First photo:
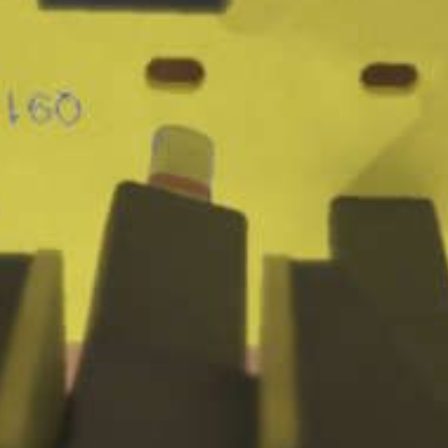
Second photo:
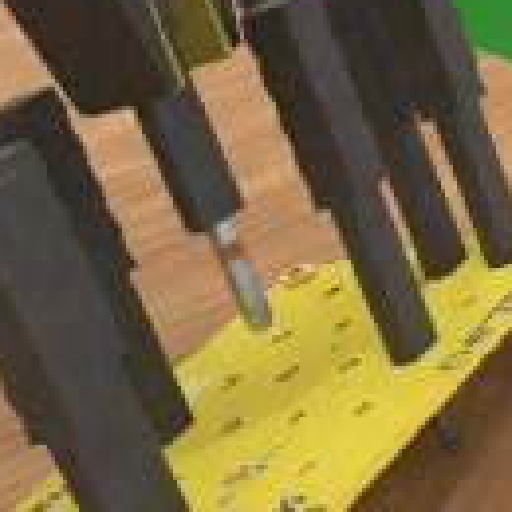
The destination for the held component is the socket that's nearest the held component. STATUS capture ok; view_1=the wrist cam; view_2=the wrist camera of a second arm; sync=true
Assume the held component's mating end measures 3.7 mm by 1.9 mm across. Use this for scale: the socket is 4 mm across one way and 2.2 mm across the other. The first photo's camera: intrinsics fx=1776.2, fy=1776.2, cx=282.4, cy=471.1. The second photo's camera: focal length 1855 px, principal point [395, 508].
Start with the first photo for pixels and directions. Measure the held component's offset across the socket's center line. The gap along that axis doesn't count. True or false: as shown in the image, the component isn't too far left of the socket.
True
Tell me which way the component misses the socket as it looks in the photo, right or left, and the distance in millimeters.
Right, 1.0 millimeters
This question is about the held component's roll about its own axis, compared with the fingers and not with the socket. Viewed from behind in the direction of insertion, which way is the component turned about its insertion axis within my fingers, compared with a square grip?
Clockwise
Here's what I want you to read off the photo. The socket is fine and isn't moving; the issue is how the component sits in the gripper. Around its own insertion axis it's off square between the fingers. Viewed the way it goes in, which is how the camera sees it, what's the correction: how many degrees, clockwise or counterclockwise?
15.3 degrees counterclockwise
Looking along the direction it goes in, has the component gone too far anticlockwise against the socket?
No
